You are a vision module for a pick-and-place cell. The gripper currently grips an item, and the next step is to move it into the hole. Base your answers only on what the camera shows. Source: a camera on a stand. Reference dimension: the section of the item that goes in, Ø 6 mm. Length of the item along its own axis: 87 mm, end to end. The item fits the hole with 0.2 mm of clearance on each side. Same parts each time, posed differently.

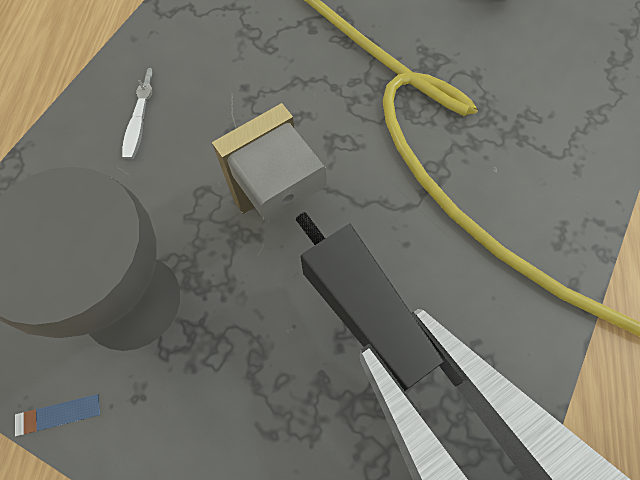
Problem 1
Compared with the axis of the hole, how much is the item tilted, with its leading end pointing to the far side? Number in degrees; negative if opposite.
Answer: 0
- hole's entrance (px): (288, 199)

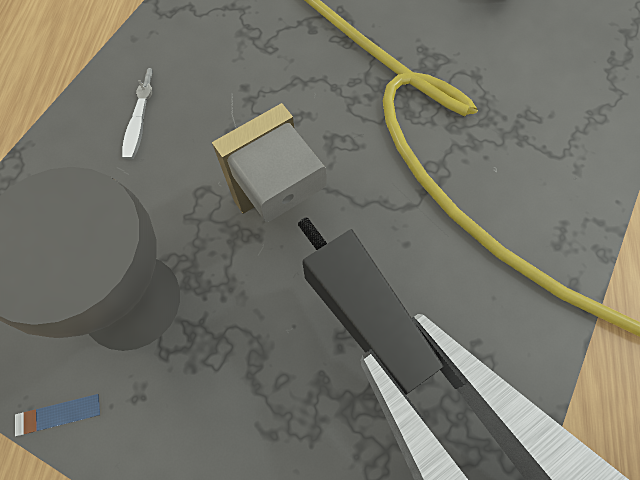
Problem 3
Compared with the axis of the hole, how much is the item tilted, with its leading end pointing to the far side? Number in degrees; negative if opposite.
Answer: 0
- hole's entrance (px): (288, 199)

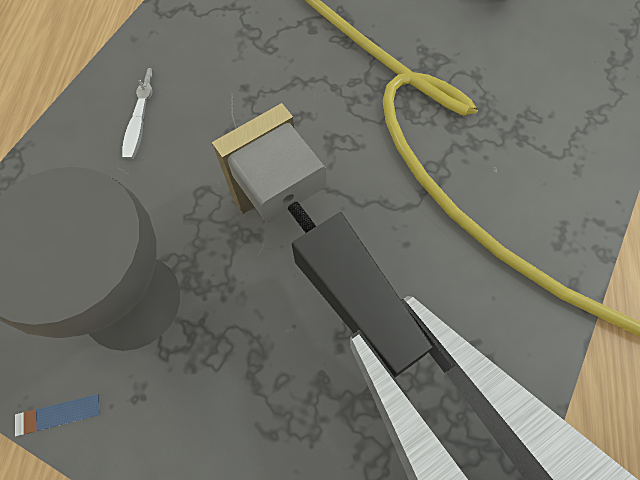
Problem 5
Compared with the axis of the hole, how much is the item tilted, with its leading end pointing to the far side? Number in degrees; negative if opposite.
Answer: 0
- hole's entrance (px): (288, 199)

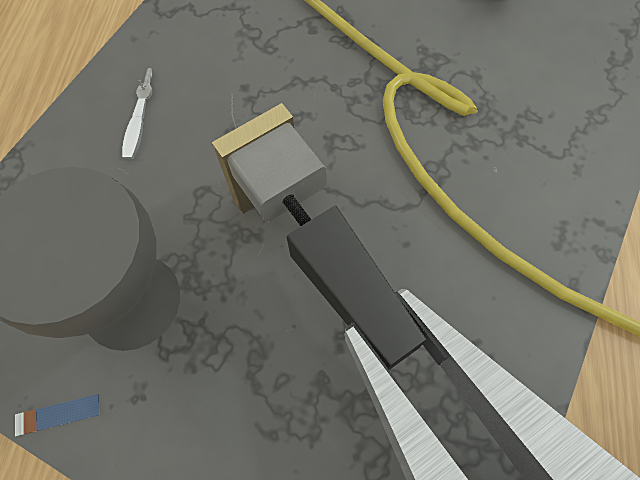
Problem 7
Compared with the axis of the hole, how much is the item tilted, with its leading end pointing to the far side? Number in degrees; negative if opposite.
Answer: 0
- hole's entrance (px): (288, 199)

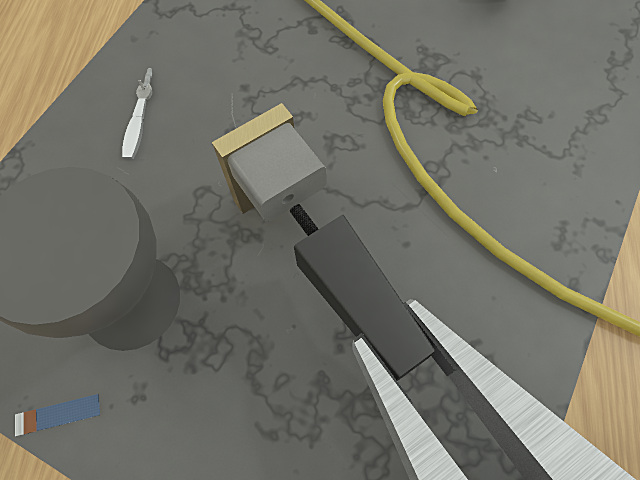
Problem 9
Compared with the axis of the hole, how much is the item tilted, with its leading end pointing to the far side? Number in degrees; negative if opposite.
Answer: 0
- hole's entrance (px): (288, 199)

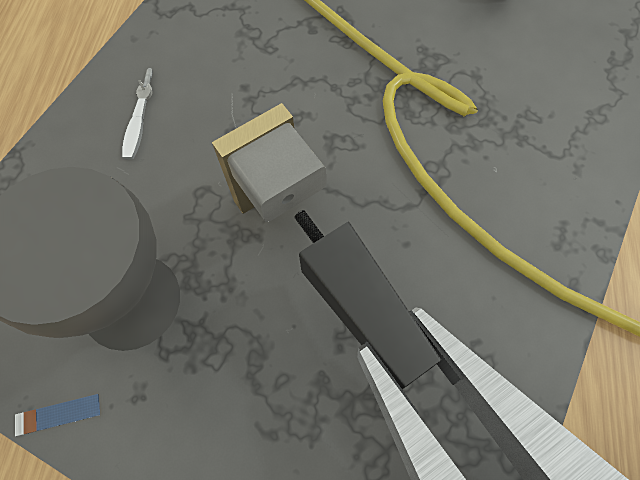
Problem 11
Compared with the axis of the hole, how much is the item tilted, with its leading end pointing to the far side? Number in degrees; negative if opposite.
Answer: 0
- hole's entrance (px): (288, 199)

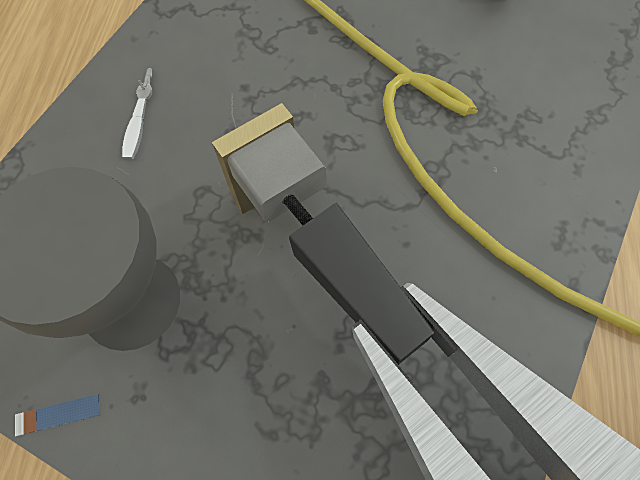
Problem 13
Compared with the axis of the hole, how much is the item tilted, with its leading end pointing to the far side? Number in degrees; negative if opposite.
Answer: -1
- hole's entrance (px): (288, 199)

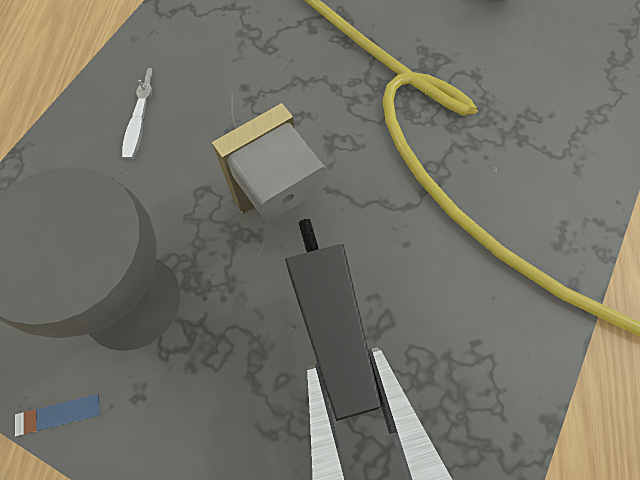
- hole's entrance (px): (288, 199)
